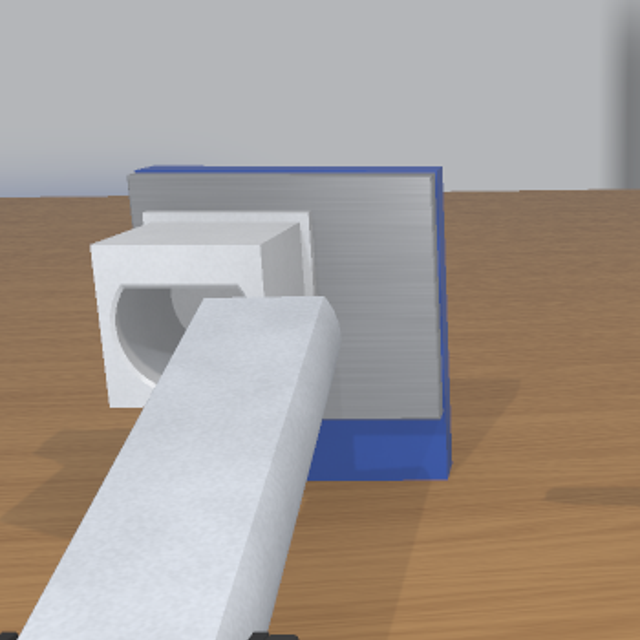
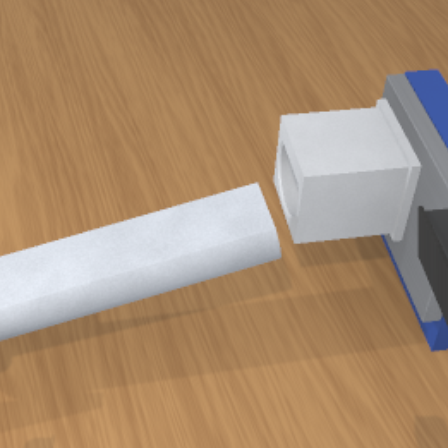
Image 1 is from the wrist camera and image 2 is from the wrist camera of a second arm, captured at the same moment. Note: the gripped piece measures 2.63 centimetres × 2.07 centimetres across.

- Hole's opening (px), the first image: (183, 327)
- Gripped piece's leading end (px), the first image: (268, 334)
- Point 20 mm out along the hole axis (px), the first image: (149, 350)
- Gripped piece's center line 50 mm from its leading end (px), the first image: (215, 471)
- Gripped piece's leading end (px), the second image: (269, 219)
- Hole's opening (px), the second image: (287, 179)
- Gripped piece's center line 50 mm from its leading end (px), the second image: (123, 262)
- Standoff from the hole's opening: 11.1 mm
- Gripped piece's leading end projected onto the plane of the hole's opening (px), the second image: (301, 216)
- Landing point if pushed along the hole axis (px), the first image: (282, 322)
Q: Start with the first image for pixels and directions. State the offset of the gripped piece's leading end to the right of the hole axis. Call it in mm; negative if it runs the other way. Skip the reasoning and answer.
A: 19.2
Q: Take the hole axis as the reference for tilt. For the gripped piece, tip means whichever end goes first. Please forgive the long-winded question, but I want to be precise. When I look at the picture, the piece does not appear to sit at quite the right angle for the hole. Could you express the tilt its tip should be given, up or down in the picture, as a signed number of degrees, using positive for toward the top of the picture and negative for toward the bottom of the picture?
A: -12°
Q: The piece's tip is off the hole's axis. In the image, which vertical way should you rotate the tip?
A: Down
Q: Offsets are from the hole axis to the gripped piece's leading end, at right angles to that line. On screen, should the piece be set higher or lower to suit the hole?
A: lower
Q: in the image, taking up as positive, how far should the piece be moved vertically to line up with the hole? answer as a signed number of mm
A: -0.9 mm
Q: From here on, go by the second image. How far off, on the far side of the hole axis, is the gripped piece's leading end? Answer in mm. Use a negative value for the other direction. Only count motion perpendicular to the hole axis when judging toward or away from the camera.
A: -14.1
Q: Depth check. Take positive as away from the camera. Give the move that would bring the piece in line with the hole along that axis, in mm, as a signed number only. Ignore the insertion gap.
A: +14.1
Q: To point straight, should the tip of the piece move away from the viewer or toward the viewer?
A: away
